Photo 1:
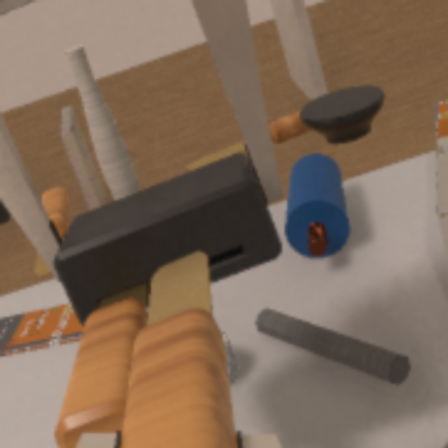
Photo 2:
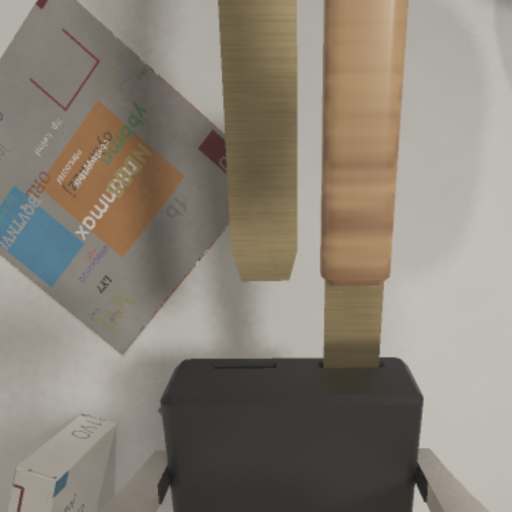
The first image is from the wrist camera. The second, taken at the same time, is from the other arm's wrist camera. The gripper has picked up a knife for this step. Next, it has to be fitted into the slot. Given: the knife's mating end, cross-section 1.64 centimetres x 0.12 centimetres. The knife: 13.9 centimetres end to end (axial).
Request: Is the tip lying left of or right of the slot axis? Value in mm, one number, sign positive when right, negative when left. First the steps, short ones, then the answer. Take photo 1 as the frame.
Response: Tip at x=179, y=260, slot at x=217, y=260
Gap along the axis ≈ 29.4 mm
Pushed straight in, it lands at x=179, y=234
Its miss has a component of 35.6 px left
Scale that way ≈ 3.15 px/mm
Offset = 35.6 / 3.15 = 11.3 mm
=> -11.3

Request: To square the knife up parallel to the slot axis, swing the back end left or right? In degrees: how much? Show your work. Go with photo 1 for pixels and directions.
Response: Tip at x=179, y=260
50 mm back along its center line: x=179, y=319
If it were straight, that would be at x=179, y=319
The difference has a component of 0.0 px right
At about 4.25 px/mm, that's 0.0 / 4.25 = 0.0 mm
Its back end leans asin(0.0 / 50) = 0° that way
=> 0°

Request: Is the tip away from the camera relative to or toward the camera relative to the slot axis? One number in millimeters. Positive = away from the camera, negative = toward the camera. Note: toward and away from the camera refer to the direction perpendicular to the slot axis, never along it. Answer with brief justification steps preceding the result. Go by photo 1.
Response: Photo 1: tip at x=179, y=260, slot at x=217, y=260
Photo 2: tip at x=265, y=280, slot at x=243, y=365
Let g be the gap along the axis, d the offset away from photo 1's camera, and s the offset to the right in photo 1
s ≈ -11.3 mm
In photo 1 it looks -1.5 mm out along the axis: 0.28 g + 0.96 d + 0.06 s = -1.5
In photo 2 it looks 21.2 mm out along the axis: 0.91 g + 0.38 d + 0.17 s = 21.2
Solving: g = 29.3 mm, d = -9.4 mm
=> -9.4

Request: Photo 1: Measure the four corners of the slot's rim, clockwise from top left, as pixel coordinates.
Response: x=189, y=266, x=242, y=246, x=244, y=254, x=192, y=274

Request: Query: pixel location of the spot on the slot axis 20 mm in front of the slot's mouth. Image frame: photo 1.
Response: x=219, y=279

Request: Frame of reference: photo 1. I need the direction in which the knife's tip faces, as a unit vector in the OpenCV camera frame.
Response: [0.01, -0.28, 0.96]

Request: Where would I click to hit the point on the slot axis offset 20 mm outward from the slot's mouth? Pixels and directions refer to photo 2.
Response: x=240, y=301

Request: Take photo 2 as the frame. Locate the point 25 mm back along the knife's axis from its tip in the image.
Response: x=262, y=177

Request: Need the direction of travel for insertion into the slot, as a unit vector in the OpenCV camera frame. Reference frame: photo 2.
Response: [0.01, 0.92, 0.38]

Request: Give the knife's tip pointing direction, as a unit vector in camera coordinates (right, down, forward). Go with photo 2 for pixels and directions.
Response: [0.01, 0.92, 0.38]

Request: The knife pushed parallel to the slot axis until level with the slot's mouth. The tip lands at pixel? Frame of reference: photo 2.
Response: x=268, y=384
